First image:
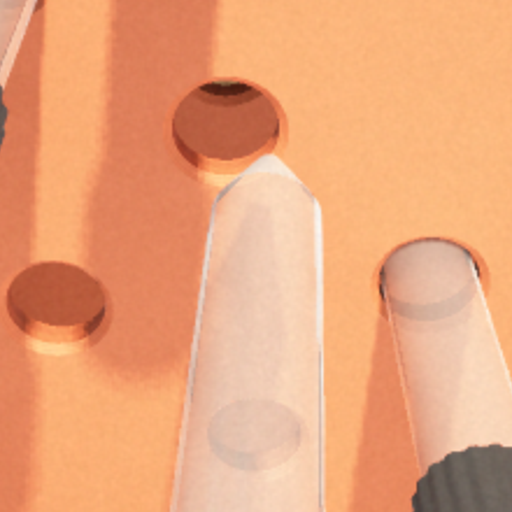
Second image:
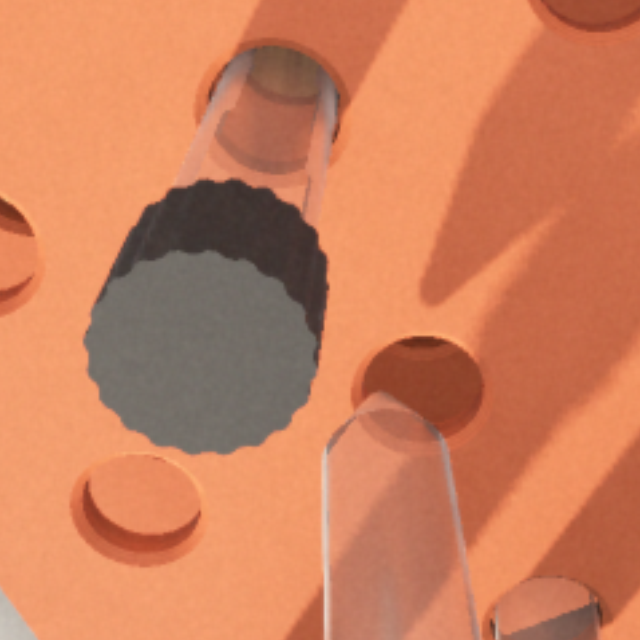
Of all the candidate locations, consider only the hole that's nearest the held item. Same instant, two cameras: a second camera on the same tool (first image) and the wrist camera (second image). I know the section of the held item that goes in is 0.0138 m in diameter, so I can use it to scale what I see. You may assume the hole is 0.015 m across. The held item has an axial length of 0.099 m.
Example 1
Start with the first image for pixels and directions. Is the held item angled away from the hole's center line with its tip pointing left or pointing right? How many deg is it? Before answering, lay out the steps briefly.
Tip at (269, 165)
50 mm back along its center line: (251, 451)
If it were straight, that would be at (287, 440)
The difference has a component of 36.4 px left
At about 10.65 px/mm, that's 36.4 / 10.65 = 3.4 mm
Its rear end leans asin(3.4 / 50) = 4° that way, so its tip points right
Answer: Right, 4 degrees

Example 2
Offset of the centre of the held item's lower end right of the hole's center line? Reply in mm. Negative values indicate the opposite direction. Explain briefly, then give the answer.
Tip at (269, 165), hole at (225, 132)
Gap along the axis ≈ 7.4 mm
Pushed straight in, it lands at (267, 137)
Its miss has a component of 41.7 px right
Scale that way ≈ 7.26 px/mm
Offset = 41.7 / 7.26 = 5.7 mm
Answer: 5.7

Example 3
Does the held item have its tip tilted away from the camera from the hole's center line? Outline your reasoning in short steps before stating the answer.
Tip at (269, 165)
50 mm back along its center line: (251, 451)
If it were straight, that would be at (287, 440)
The difference has a component of 11.1 px away from the camera
At about 8.14 px/mm, that's 11.1 / 8.14 = 1.4 mm
Its rear end leans asin(1.4 / 50) = 2° that way, so its tip points toward the camera
Answer: No

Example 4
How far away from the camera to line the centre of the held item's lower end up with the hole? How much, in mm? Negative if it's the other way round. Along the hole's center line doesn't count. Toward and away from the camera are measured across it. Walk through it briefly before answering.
The first image: tip at (269, 165), hole at (225, 132)
The second image: tip at (380, 404), hole at (422, 395)
Let g be the gap along the axis, d the offset away from the first image's camera, and s the offset to the right in the first image
s ≈ 5.7 mm
In the first image it looks 4.3 mm out along the axis: 0.49 g + 0.87 d - 0.03 s = 4.3
In the second image it looks 1.0 mm out along the axis: 0.51 g - 0.79 d - 0.34 s = 1.0
Solving: g = 7.3 mm, d = 1.0 mm
Answer: -1.0
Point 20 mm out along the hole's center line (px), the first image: (225, 213)
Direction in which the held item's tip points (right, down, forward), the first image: [0.08, -0.44, 0.89]
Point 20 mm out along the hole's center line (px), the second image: (423, 490)
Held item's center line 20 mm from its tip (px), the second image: (389, 506)
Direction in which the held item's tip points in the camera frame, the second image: [-0.09, -0.41, 0.91]
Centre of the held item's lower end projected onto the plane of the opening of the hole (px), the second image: (381, 372)
